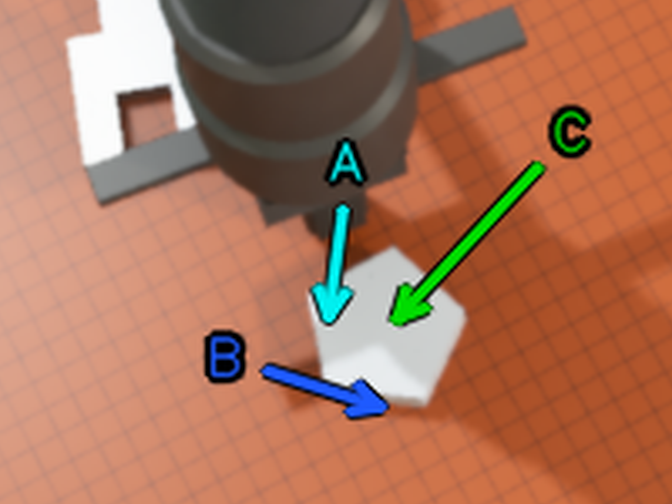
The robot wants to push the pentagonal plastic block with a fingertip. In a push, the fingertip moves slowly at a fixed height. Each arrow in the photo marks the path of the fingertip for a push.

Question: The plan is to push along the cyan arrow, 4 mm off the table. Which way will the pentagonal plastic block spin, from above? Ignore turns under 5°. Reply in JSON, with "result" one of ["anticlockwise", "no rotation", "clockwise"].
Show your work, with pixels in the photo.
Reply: The push goes from (343, 209) to (328, 317).
In the photo, it goes mostly down.
The center of mass is at (384, 332).
The push's line passes left of the center of mass.
Pushing down, left of the center of mass, turns it counterclockwise.
Answer: {"result": "anticlockwise"}
